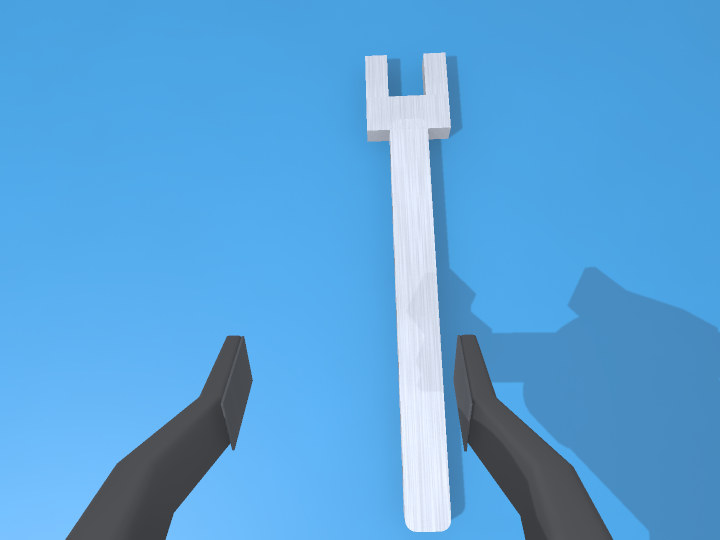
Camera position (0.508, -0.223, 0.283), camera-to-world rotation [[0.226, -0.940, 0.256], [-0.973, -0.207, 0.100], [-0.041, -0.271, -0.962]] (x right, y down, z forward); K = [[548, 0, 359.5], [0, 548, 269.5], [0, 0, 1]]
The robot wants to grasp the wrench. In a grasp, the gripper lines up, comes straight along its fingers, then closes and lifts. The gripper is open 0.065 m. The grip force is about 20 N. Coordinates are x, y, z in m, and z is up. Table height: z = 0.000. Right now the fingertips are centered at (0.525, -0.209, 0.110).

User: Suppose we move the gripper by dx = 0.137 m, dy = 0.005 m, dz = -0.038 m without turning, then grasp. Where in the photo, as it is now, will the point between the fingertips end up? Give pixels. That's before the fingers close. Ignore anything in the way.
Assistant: (414, 64)

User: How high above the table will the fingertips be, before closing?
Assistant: 0.071 m

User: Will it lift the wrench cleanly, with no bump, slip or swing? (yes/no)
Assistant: no

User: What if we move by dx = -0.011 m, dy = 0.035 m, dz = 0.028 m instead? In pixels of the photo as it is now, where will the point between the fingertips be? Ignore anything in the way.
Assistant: (209, 357)

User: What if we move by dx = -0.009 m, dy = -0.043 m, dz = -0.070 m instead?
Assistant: (454, 420)
